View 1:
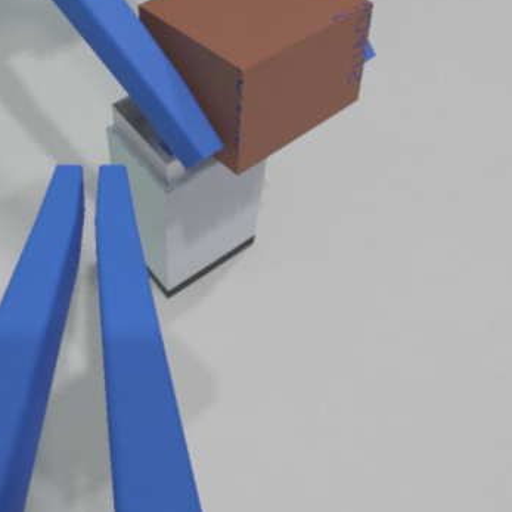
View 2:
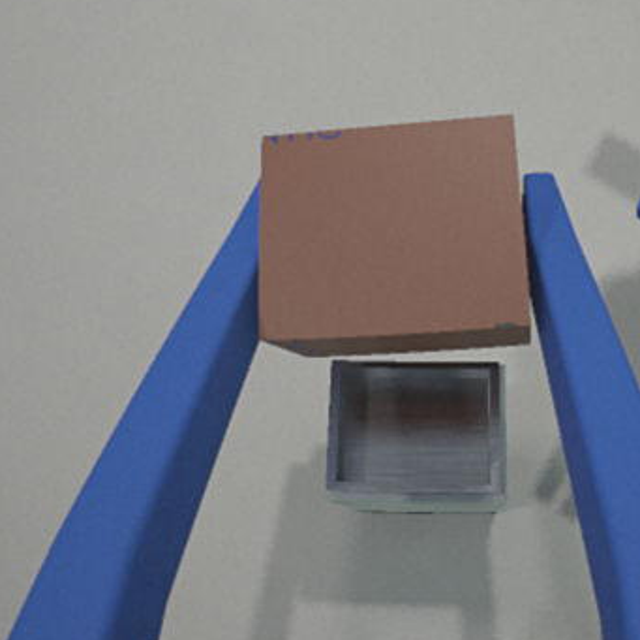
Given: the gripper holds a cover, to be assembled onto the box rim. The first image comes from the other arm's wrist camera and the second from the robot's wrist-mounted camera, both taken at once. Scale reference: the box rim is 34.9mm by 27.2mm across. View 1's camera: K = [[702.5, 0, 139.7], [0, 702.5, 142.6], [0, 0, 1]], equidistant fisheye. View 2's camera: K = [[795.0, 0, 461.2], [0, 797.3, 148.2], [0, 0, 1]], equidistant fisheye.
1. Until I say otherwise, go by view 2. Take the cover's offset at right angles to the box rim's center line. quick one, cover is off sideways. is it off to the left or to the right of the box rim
to the right
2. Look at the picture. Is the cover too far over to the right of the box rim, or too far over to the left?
right
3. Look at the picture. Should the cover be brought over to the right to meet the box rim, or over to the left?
left
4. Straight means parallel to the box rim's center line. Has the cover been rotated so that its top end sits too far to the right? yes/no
no
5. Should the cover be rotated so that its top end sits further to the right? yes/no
yes
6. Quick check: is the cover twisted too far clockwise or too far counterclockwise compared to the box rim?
counterclockwise
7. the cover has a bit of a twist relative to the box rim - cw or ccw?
ccw
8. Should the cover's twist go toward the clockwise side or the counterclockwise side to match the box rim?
clockwise
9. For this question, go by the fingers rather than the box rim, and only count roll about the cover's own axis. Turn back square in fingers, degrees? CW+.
+3°
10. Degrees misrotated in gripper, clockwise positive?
-3°
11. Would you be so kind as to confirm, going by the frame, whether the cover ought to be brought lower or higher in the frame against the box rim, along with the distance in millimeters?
Lower, 26.2 mm
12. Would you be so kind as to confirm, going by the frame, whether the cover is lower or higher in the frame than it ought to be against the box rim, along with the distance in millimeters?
Higher, 26.2 mm
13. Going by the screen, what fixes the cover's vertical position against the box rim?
Bring it lower
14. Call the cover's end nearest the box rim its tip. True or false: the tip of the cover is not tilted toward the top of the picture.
False
